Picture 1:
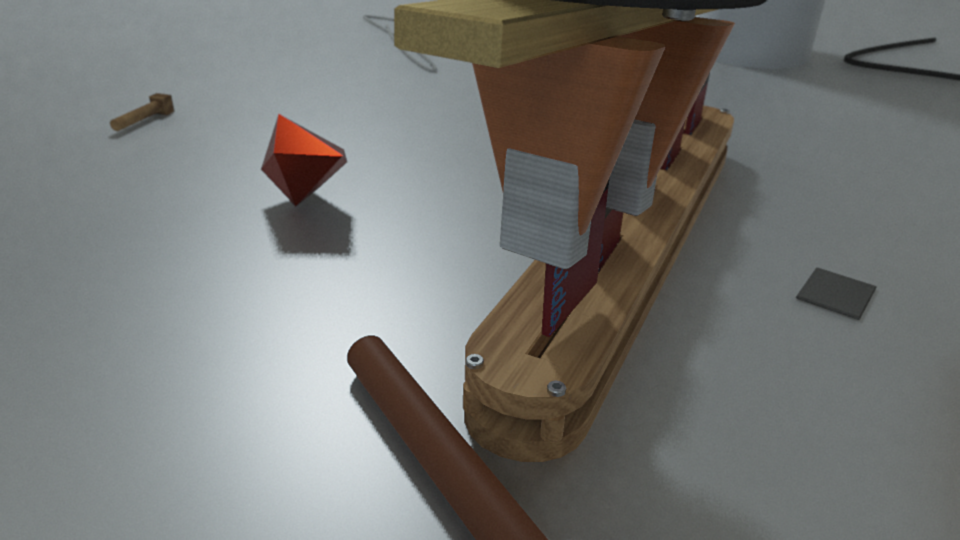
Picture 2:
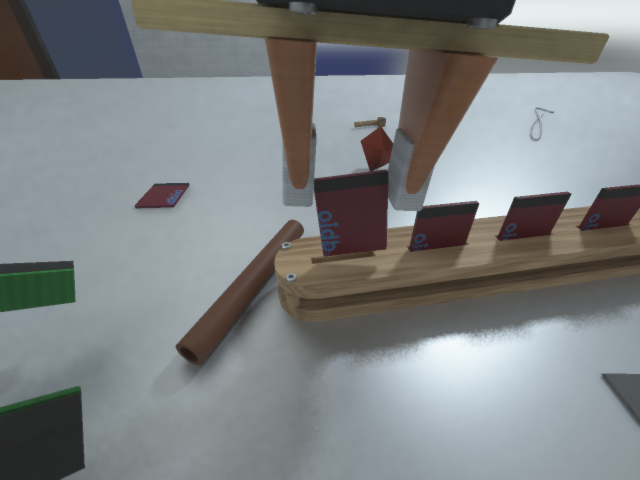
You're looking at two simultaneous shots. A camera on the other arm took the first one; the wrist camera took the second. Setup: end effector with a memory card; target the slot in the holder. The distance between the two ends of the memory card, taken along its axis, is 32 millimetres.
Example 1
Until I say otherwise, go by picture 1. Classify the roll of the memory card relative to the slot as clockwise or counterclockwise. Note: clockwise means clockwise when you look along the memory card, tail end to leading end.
Clockwise

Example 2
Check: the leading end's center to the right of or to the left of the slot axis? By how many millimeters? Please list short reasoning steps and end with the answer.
Leading end at (570,308), slot at (553,326)
Gap along the axis ≈ 4.0 mm
Pushed straight in, it lands at (568,321)
Its miss has a component of 14.6 px right
Scale that way ≈ 4.19 px/mm
Offset = 14.6 / 4.19 = 3.5 mm
Answer: Right, 3.5 mm

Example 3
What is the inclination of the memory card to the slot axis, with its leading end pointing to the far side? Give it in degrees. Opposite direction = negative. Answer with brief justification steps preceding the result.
Leading end at (570,308)
10 mm back along its center line: (573,275)
If it were straight, that would be at (574,272)
The difference has a component of 2.5 px to the near side
At about 2.23 px/mm, that's 2.5 / 2.23 = 1.1 mm
Its tail end leans asin(1.1 / 10) = 6° that way, so its leading end points to the far side
Answer: 6

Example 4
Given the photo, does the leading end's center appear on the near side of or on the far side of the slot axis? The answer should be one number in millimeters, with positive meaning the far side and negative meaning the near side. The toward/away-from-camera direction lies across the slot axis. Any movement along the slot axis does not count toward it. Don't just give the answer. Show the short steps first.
Picture 1: leading end at (570,308), slot at (553,326)
Picture 2: leading end at (354,251), slot at (343,256)
Let g be the gap along the axis, d the offset away from picture 1's camera, and s the offset to the right in picture 1
s ≈ 3.5 mm
In picture 1 it looks 4.9 mm out along the axis: 0.82 g + 0.58 d - 0.01 s = 4.9
In picture 2 it looks 4.3 mm across the axis (right is positive): 0.84 d + 0.53 s = 4.3
Solving: g = 4.0 mm, d = 2.9 mm
Answer: 2.9
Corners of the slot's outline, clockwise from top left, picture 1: (565,299), (577,302), (540,357), (527,353)
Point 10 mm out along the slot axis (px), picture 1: (557,291)
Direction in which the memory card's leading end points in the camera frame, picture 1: [0.01, 0.79, 0.61]
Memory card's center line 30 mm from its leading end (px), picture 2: (350,180)
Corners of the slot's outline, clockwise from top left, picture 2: (311,258), (372,250), (374,255), (312,263)
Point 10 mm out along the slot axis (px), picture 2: (344,236)
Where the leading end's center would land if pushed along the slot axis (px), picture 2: (354,259)
